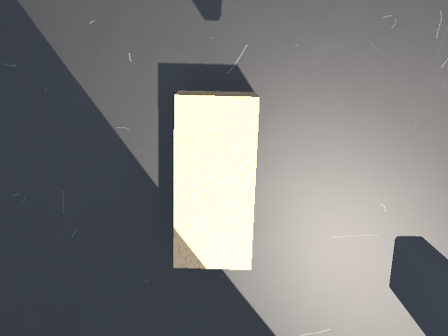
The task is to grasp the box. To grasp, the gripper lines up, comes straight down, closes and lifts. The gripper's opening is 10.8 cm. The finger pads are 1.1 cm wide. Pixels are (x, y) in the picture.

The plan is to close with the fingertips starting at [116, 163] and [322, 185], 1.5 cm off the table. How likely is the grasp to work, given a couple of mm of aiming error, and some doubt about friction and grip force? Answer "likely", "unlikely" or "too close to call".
likely
